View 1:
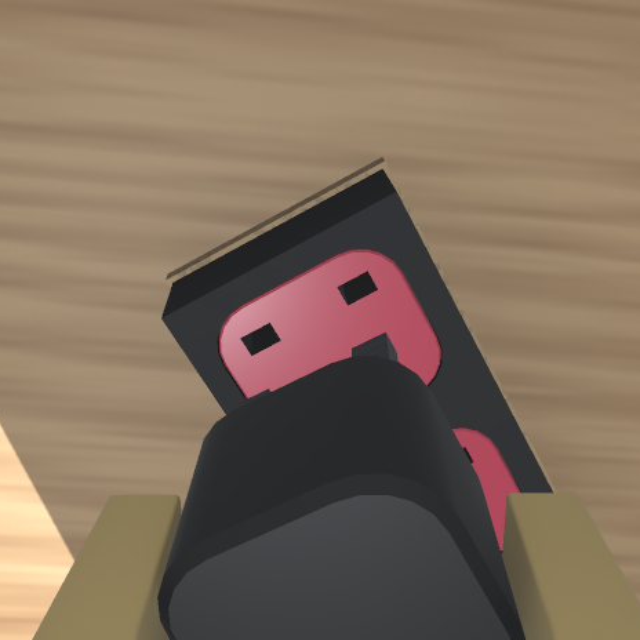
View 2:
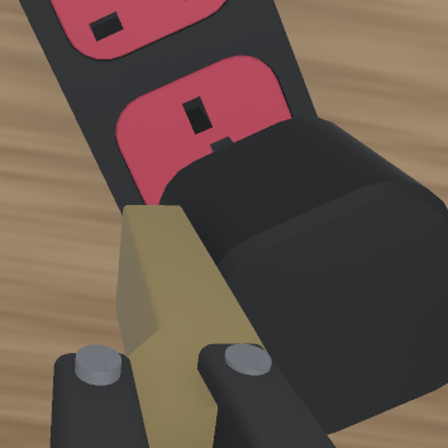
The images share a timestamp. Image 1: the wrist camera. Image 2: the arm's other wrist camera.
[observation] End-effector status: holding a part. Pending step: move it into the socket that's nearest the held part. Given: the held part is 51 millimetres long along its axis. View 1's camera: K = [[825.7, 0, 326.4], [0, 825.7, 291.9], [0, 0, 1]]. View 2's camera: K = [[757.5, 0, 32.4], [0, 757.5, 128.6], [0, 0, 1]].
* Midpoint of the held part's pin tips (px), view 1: (342, 421)
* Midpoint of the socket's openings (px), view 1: (331, 351)
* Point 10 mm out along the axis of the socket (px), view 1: (335, 373)
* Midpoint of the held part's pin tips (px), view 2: (237, 186)
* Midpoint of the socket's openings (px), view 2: (209, 142)
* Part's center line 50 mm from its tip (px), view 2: (349, 321)
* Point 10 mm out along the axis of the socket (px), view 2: (218, 156)
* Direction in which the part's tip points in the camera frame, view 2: [-0.06, -0.31, 0.95]
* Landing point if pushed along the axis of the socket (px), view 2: (209, 142)
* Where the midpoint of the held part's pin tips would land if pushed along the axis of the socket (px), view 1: (330, 352)
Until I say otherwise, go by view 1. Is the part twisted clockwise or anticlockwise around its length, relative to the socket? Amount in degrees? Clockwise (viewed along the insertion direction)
0°
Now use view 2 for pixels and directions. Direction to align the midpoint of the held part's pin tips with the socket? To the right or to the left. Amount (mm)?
Left, 0.1 mm
